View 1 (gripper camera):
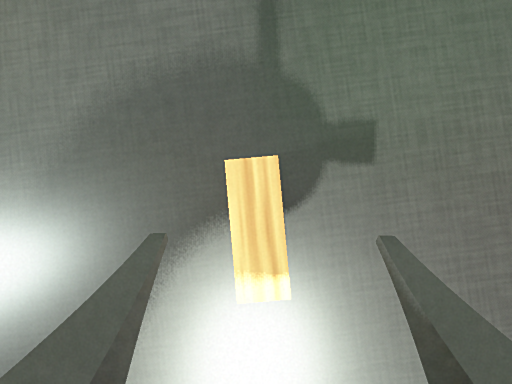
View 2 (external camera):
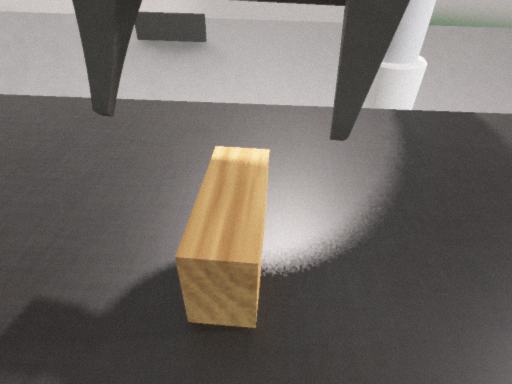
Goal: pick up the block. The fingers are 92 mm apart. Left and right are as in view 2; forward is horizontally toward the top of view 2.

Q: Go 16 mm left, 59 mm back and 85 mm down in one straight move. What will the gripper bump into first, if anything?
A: The block
